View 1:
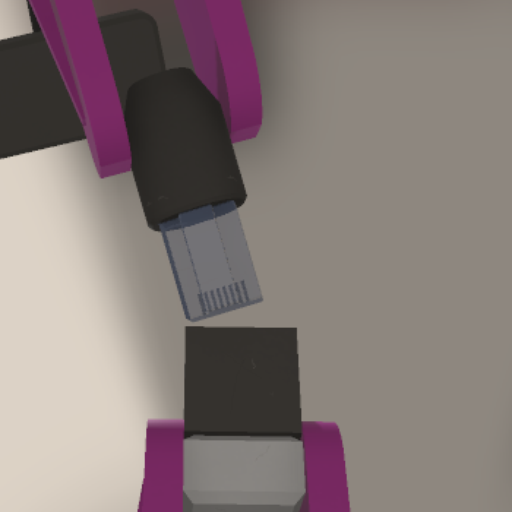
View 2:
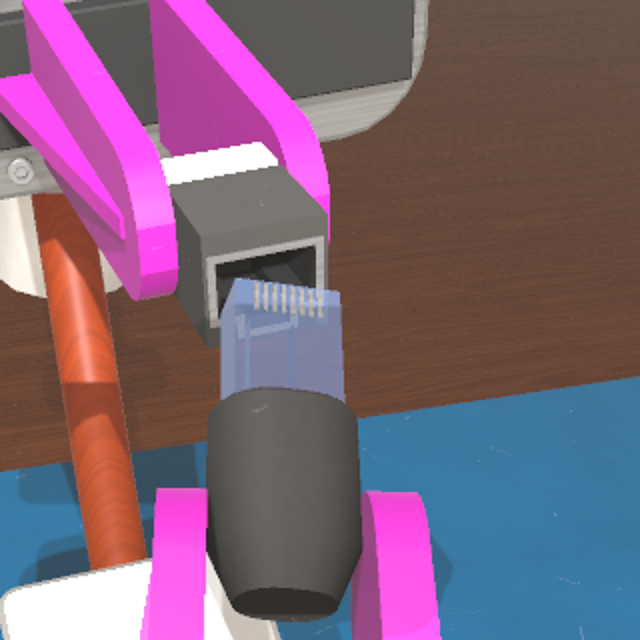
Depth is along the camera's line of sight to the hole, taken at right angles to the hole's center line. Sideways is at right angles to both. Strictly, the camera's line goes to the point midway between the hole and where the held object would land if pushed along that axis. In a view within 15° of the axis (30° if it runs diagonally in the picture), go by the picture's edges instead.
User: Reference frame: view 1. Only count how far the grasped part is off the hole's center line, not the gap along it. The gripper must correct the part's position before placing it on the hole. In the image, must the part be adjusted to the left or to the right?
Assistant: To the right
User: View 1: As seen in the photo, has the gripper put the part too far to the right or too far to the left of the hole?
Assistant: It has put it too far to the left.
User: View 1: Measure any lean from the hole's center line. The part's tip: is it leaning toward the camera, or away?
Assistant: away
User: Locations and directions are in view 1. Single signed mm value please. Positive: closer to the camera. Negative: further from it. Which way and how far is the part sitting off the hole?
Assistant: -2.3
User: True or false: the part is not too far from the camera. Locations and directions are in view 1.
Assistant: False
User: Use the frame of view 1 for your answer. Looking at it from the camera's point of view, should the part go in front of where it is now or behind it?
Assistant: front
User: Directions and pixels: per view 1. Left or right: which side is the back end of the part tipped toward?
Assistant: Left
